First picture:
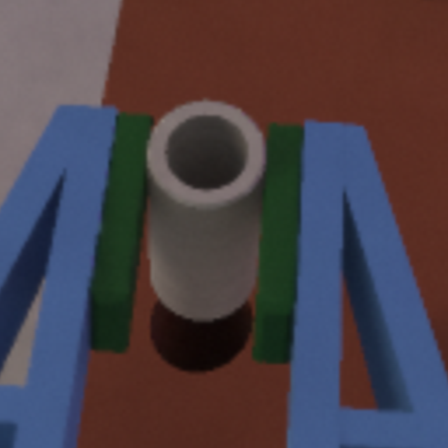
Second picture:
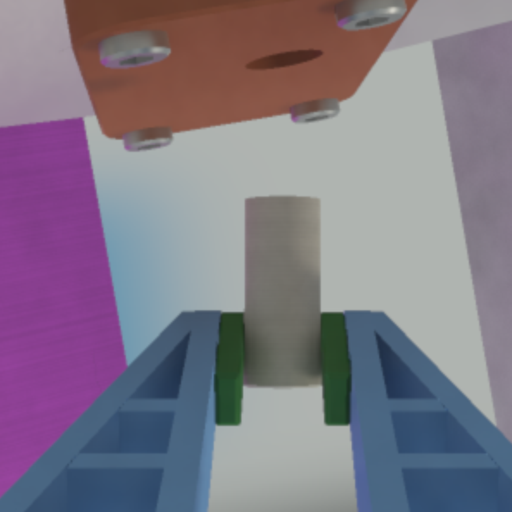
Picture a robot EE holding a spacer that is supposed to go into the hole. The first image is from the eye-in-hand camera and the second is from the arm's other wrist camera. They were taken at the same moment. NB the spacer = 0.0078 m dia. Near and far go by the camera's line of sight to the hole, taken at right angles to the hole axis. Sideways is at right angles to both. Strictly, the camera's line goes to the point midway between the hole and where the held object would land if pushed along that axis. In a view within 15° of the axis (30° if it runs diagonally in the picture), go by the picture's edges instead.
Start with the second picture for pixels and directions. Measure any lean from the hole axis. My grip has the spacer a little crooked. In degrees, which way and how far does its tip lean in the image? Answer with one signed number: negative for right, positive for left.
-10°
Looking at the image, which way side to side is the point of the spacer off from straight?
Right
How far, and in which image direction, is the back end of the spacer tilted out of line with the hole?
10° to the left
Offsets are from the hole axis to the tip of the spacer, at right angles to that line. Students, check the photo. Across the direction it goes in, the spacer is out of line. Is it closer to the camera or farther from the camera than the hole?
Closer
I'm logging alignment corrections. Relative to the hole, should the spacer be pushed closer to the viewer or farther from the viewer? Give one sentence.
It should be pushed farther from the viewer.
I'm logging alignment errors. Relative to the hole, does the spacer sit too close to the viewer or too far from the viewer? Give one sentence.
It sits too close to the viewer.
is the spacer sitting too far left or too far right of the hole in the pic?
too far left
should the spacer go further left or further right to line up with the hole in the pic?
further right
